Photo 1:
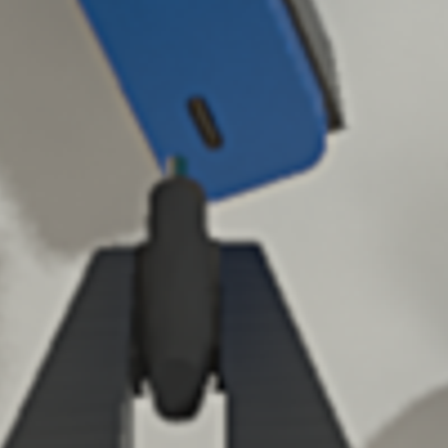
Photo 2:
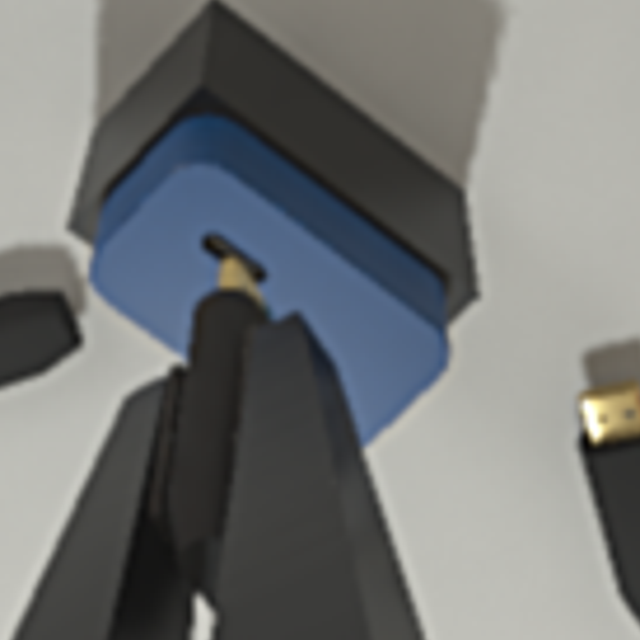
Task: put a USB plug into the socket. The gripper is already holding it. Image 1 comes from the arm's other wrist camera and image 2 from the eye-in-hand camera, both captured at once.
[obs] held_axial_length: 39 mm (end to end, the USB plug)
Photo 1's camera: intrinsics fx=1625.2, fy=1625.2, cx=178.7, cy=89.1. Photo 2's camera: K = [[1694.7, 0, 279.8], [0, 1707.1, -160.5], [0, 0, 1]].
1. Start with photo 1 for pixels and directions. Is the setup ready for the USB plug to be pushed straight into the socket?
No. Roll the USB plug 19.1° counterclockwise, as seen from its back end. Move the USB plug 0.32 cm right and 0.21 cm towards the camera. Then slide it straight in.
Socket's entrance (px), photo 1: (204, 123)
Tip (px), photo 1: (179, 183)
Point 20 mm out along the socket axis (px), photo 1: (206, 211)
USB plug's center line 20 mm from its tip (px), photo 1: (177, 281)
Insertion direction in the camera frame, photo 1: [0.01, -0.49, 0.87]
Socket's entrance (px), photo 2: (234, 259)
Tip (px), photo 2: (246, 290)
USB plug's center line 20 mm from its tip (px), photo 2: (235, 422)
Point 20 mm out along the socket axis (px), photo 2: (222, 377)
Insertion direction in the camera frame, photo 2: [0.03, -0.33, 0.94]
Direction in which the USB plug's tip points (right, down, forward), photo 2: [0.03, -0.33, 0.94]
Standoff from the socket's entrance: 1.06 cm
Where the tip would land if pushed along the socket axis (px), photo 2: (251, 232)
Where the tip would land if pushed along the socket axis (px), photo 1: (179, 138)

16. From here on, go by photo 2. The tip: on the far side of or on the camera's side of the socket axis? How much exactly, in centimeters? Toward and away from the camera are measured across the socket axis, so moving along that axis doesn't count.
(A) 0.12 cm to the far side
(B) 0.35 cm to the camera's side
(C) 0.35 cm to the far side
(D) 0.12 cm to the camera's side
B
